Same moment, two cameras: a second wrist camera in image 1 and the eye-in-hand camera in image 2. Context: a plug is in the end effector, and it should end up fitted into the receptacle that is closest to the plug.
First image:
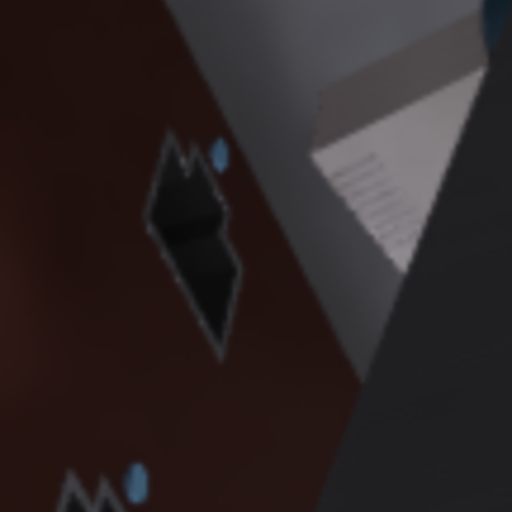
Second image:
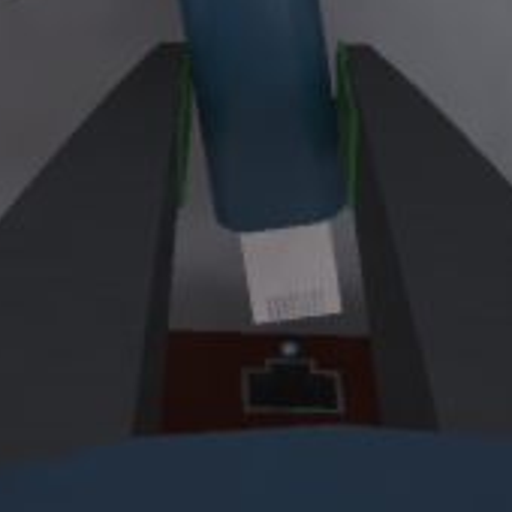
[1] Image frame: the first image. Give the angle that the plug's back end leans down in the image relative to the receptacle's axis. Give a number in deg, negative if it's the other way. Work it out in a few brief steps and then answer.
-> Tip at (359, 181)
10 mm back along its center line: (482, 120)
If it were straight, that would be at (494, 145)
The difference has a component of 26.8 px up in the image
At about 15.55 px/mm, that's 26.8 / 15.55 = 1.7 mm
Its back end leans asin(1.7 / 10) = 10° that way, so its tip points down in the image
So: -10

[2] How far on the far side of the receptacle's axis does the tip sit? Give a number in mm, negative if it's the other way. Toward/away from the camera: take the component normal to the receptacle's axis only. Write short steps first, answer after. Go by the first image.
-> The first image: tip at (359, 181), receptacle at (194, 244)
The second image: tip at (297, 304), receptacle at (292, 390)
Let g be the gap along the axis, d the offset away from the first image's camera, and s the offset downward in the first image
s ≈ -1.1 mm
In the first image it looks 11.6 mm out along the axis: 0.92 g + 0.4 d = 11.6
In the second image it looks -0.1 mm across the axis (right is positive): 0.56 d + 0.83 s = -0.1
Solving: g = 12.0 mm, d = 1.5 mm
So: 1.5

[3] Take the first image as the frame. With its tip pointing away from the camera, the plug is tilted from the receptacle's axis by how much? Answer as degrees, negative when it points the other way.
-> 6

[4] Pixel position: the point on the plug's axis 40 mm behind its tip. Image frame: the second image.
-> (254, 27)

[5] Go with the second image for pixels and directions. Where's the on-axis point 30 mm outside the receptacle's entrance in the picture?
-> (306, 191)

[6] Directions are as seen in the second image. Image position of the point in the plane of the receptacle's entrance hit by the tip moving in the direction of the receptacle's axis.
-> (292, 381)

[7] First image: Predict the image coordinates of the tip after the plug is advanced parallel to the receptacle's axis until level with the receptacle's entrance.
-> (199, 225)
